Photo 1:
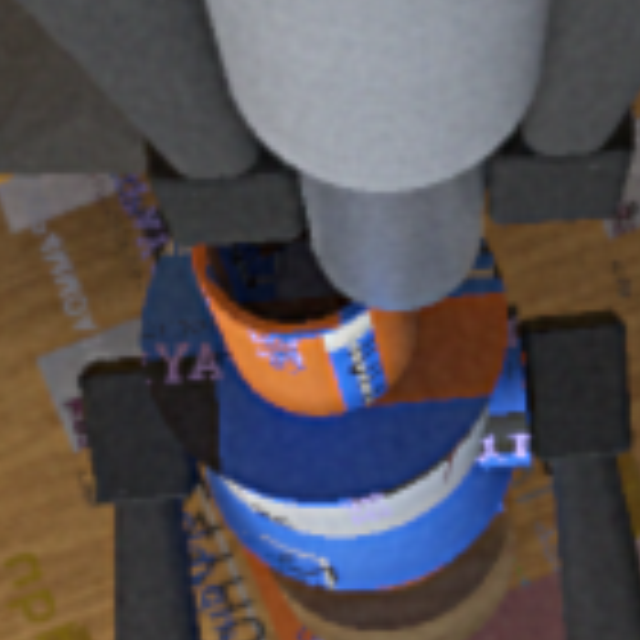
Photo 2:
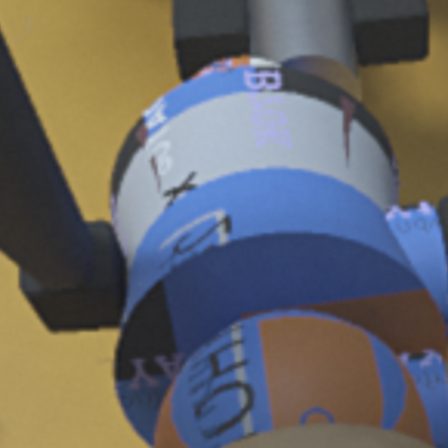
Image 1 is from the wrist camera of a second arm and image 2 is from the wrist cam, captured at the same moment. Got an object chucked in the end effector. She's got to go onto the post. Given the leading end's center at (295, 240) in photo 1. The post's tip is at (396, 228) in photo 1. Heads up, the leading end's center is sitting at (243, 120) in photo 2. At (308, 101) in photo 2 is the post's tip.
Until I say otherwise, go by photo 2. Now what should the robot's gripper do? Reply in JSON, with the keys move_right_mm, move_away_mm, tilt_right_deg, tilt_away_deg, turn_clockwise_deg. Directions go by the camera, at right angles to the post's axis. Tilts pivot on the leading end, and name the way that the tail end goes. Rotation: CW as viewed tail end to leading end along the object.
{"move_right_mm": 9.5, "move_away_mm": -0.5, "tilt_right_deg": -3, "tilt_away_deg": 8, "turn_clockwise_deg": 0}

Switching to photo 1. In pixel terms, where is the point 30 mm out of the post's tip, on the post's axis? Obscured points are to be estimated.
(403, 318)

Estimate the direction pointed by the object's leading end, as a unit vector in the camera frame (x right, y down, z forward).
[-0.06, -0.23, -0.97]

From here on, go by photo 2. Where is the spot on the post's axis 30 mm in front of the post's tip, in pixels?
(323, 247)

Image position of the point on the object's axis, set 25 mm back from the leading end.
(259, 221)

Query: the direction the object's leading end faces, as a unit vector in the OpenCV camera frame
[-0.13, -0.74, 0.66]

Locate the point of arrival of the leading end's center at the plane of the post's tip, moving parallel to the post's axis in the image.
(242, 109)

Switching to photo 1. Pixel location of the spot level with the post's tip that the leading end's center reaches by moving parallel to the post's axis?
(293, 231)

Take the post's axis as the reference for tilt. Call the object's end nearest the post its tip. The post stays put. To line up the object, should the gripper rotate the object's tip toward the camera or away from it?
Rotate the tip 8° toward the camera.

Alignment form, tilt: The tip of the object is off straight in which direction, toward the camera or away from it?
The tip is off straight by 8° away from the camera.
